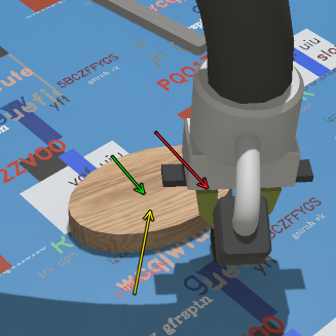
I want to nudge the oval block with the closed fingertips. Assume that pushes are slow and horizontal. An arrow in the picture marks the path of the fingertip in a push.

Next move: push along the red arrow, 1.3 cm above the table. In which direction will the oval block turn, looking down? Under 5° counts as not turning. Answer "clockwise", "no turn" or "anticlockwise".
clockwise
